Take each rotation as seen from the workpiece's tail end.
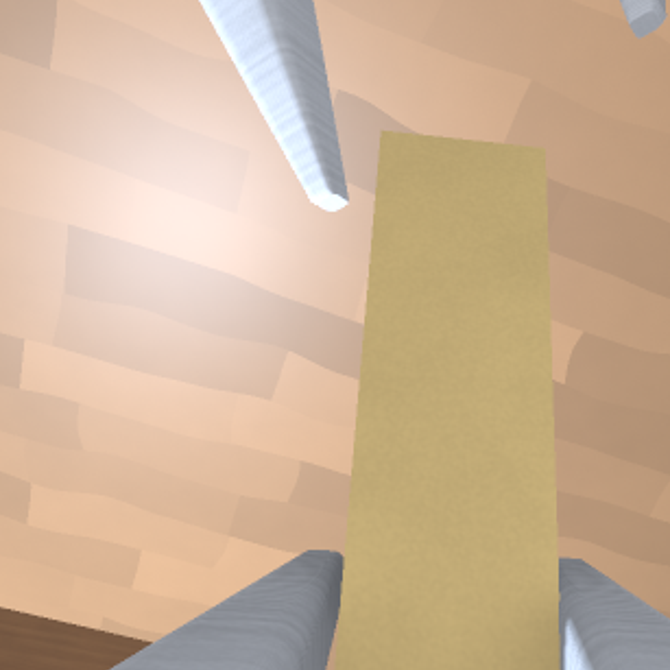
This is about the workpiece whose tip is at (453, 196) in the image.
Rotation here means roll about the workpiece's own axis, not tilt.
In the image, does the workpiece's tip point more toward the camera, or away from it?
away
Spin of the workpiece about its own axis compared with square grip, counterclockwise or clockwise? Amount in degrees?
clockwise, 5.4°
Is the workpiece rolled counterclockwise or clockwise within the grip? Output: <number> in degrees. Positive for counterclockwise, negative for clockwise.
-5.4
